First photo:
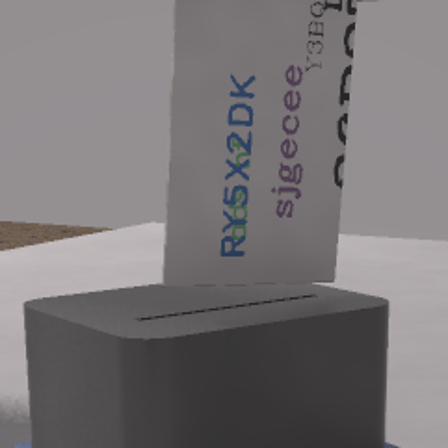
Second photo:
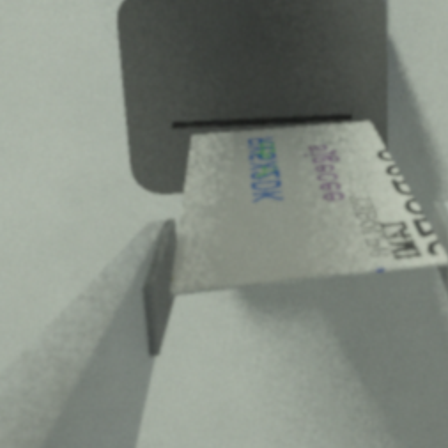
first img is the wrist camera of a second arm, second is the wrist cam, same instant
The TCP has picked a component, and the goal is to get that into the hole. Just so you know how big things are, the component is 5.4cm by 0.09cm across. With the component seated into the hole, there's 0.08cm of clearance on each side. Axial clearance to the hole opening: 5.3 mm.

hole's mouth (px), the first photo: (230, 307)
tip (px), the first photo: (252, 284)
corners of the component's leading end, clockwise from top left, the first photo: (166, 286), (328, 281), (330, 282), (168, 287)
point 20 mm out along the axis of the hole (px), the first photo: (229, 227)
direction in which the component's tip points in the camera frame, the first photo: [-0.05, 0.96, 0.28]
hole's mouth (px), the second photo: (263, 121)
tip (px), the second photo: (282, 129)
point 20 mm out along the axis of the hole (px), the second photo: (260, 144)
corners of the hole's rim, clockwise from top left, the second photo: (171, 121), (352, 113), (352, 121), (172, 129)
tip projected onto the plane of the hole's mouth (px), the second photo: (283, 123)
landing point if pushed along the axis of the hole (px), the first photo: (252, 304)
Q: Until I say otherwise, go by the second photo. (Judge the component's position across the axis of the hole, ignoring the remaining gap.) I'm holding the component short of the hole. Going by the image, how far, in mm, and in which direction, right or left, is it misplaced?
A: 6.1 mm, right
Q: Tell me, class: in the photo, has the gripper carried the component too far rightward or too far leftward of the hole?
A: It has carried it too far rightward.
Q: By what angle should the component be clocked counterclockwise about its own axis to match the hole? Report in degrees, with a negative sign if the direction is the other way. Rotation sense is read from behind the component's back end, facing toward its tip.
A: 0
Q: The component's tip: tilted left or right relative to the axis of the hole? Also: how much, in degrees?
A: 5 degrees left
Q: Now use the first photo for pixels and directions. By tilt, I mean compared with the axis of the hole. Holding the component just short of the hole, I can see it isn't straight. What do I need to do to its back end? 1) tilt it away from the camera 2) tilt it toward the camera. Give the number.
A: 2
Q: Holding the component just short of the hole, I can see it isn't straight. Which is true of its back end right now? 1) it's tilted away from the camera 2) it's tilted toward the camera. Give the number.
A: 1
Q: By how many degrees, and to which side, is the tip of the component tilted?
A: 4° to the left
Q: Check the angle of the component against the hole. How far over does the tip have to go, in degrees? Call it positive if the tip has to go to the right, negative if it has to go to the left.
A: +4°
